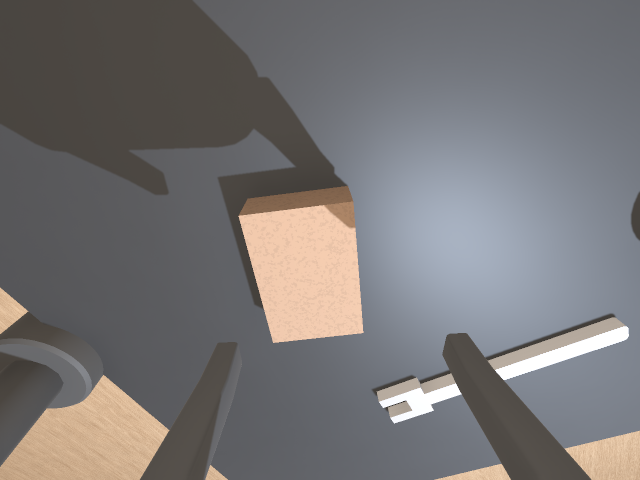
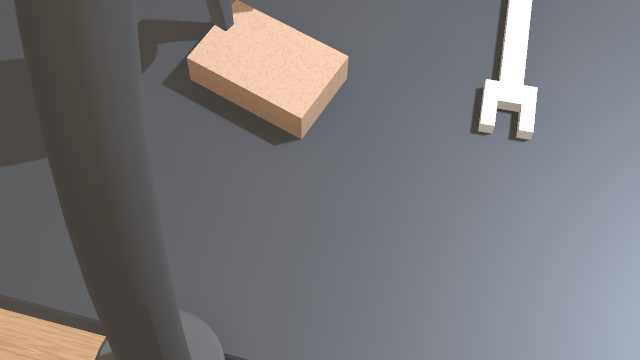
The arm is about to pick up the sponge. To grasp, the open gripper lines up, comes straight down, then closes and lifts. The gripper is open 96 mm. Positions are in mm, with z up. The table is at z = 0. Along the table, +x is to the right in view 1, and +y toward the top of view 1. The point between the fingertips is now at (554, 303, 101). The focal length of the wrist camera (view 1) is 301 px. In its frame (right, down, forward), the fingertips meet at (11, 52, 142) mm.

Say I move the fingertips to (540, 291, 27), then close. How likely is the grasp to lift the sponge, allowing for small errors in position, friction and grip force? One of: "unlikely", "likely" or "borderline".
likely

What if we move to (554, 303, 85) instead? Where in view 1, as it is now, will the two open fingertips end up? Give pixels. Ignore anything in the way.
(246, 329) and (432, 321)

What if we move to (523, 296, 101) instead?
(177, 365) and (377, 358)

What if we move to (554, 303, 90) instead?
(244, 336) and (436, 329)

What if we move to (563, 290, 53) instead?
(272, 306) and (424, 301)
